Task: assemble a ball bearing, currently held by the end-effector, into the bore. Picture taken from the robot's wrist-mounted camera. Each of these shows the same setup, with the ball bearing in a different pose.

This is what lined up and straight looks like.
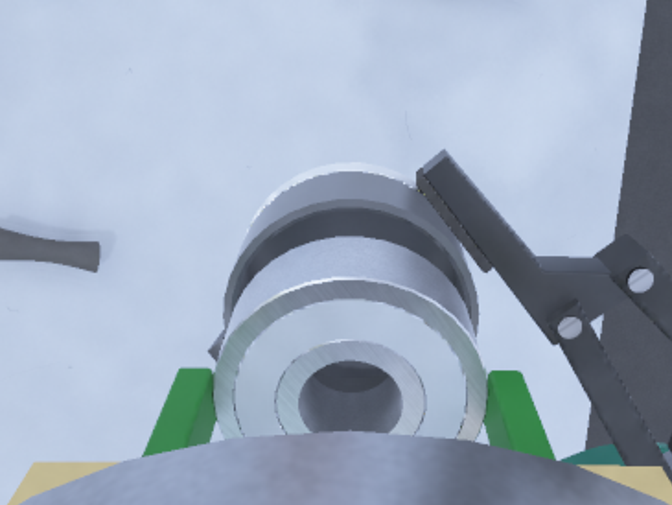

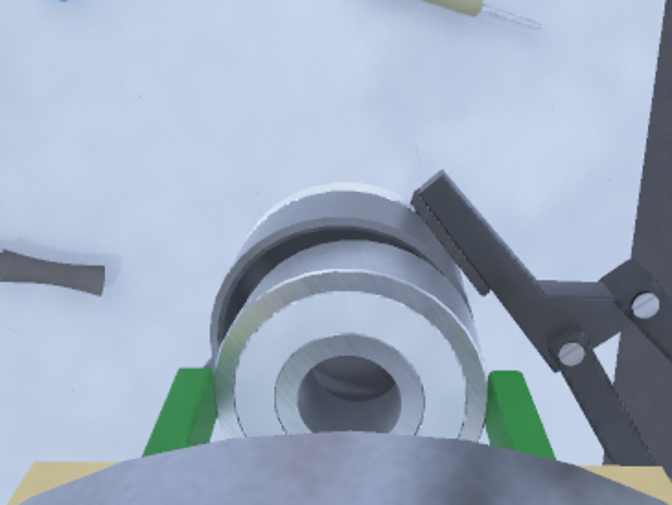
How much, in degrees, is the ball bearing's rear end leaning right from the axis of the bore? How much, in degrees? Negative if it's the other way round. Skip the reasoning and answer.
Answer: -3
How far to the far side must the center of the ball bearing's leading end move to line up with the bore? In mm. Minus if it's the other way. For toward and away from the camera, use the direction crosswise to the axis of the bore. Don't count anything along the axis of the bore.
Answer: 0.0
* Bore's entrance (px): x=342, y=348
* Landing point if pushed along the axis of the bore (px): x=357, y=349
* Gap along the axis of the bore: 4.3 mm

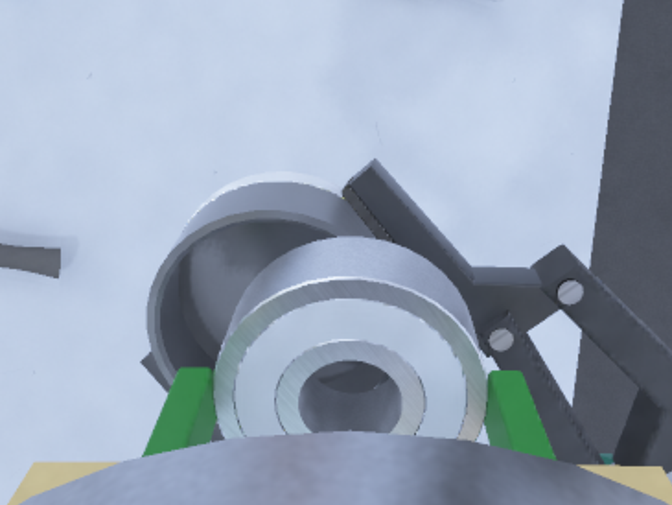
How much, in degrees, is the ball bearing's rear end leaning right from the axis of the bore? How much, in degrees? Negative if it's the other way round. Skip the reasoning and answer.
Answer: -1
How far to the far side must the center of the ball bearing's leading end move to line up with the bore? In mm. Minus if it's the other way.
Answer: 2.8
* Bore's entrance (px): x=277, y=337
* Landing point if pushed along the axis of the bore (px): x=352, y=332
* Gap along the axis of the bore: 8.0 mm

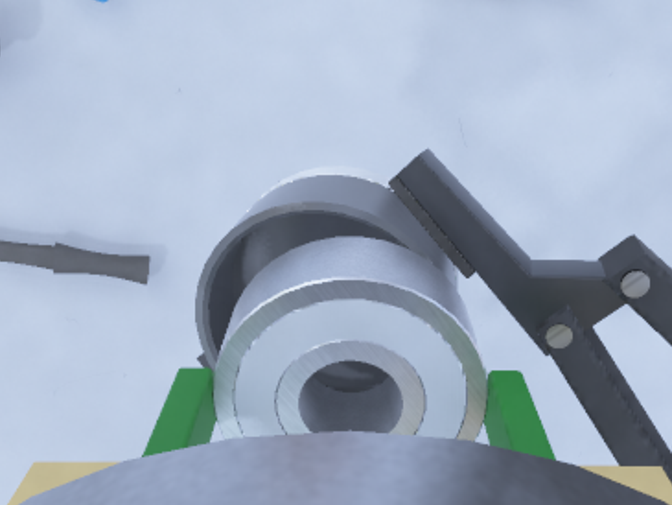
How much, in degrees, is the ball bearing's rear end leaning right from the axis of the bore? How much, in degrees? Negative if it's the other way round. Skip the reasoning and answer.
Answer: 8
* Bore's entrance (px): x=322, y=332
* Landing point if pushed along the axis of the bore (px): x=355, y=339
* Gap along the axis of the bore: 5.6 mm

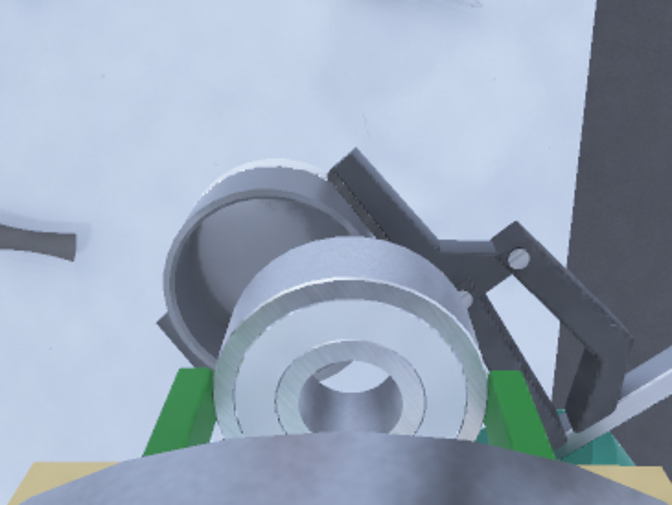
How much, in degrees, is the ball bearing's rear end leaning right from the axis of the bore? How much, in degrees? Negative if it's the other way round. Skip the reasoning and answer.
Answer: 0
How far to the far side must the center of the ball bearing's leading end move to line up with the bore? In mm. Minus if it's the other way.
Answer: 7.7
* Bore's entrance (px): x=273, y=297
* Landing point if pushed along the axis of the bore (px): x=351, y=276
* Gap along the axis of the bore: 33.5 mm

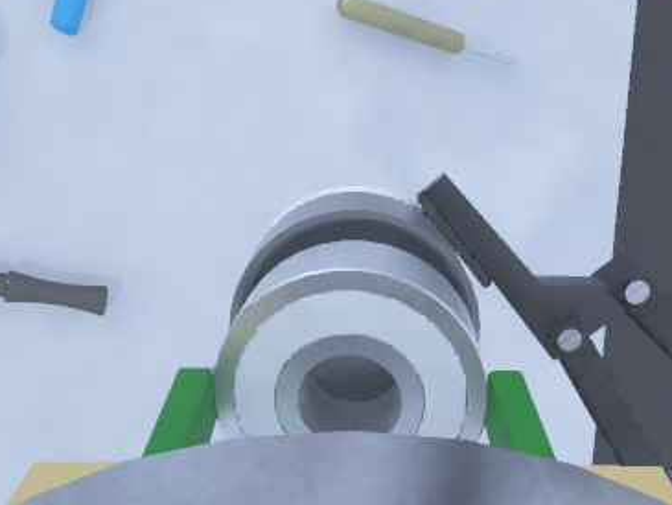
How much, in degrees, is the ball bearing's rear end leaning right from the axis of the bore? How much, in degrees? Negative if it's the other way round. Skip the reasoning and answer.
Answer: -3
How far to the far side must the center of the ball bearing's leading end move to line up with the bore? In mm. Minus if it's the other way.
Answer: 0.2
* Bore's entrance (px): x=355, y=336
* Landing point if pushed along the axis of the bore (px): x=355, y=335
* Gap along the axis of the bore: 11.8 mm

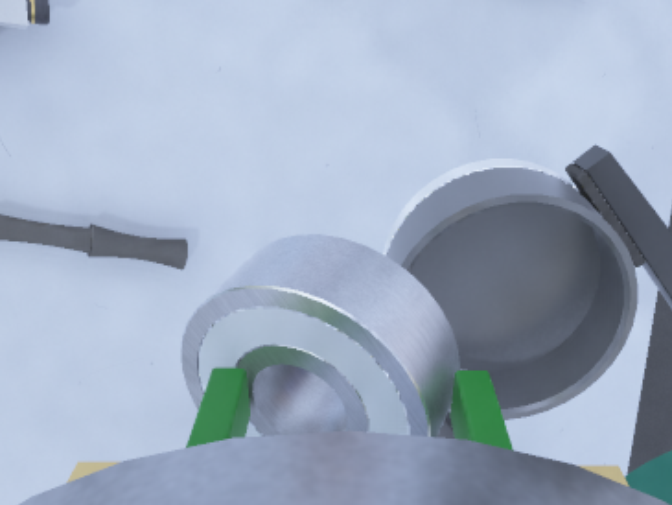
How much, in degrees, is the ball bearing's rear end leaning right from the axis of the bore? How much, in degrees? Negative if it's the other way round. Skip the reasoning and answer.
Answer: -24
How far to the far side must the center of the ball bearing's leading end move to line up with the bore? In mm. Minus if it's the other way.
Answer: 8.7
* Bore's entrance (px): x=510, y=318
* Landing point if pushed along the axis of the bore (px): x=340, y=311
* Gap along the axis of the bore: 14.1 mm

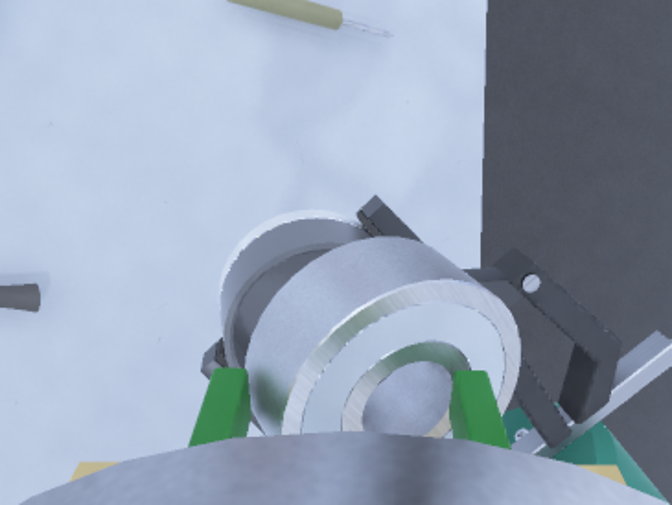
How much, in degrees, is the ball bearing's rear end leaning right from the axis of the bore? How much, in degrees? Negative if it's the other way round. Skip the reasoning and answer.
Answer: 11
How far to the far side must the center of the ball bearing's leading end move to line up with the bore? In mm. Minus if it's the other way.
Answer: 19.0
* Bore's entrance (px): x=324, y=338
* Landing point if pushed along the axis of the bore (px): x=320, y=260
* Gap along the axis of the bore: 43.0 mm
